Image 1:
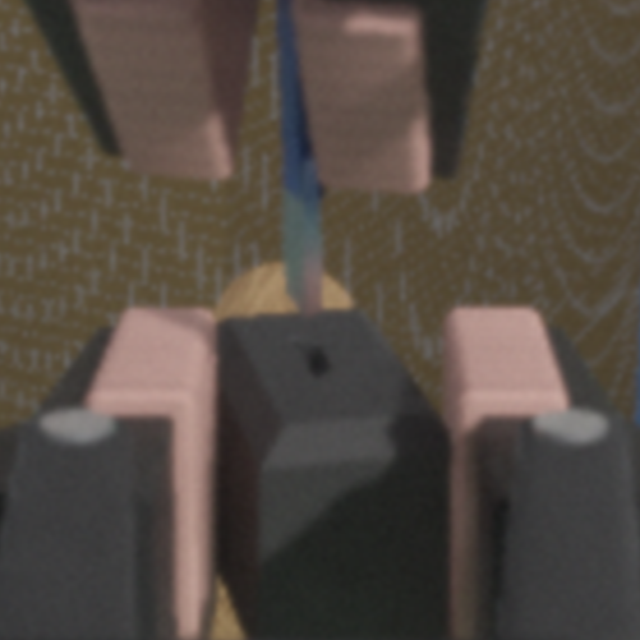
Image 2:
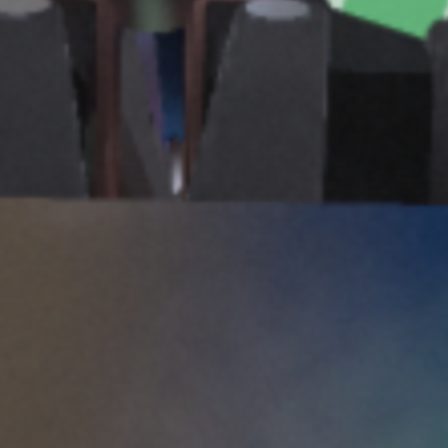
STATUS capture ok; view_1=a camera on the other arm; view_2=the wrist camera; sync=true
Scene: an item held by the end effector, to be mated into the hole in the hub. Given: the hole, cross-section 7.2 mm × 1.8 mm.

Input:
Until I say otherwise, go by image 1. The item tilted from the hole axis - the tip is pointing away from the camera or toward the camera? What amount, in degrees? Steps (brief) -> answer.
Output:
If it were straight, the item would be seen about 68° from end-on
It's seen about 73° from end-on
Its tail end leans 73 - 68 = 5° away from the camera, so its tip points toward the camera
So: toward, 5°

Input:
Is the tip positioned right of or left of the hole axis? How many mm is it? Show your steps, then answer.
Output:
Tip at (304, 304), hole at (314, 356)
Gap along the axis ≈ 9.0 mm
Pushed straight in, it lands at (301, 419)
Its miss has a component of 10.9 px left
Scale that way ≈ 13.37 px/mm
Offset = 10.9 / 13.37 = 0.8 mm
So: left, 0.8 mm

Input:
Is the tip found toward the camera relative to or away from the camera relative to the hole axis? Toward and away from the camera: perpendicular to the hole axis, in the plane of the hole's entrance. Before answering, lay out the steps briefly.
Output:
Image 1: tip at (304, 304), hole at (314, 356)
Image 2: tip at (169, 164), hole at (165, 91)
Let g be the gap along the axis, d the offset away from image 1's camera, and s the offset to the right in image 1
s ≈ -0.8 mm
In image 1 it looks 3.7 mm out along the axis: 0.91 g + 0.41 d = 3.7
In image 2 it looks -7.0 mm out along the axis: 0.38 g + 0.92 d + 0.11 s = -7.0
Solving: g = 9.2 mm, d = -11.3 mm
So: toward
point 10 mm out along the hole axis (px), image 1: (317, 235)
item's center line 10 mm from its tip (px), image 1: (303, 166)
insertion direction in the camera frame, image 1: [-0.03, 0.95, 0.31]
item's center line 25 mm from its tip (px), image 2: (158, 37)
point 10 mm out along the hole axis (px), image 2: (166, 53)
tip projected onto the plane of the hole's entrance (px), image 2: (169, 195)

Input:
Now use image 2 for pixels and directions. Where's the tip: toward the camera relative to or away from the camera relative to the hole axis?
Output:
toward

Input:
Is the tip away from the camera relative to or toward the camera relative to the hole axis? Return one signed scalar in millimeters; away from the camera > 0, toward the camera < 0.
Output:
-11.2

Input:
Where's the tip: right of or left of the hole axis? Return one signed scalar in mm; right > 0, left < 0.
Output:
+0.5
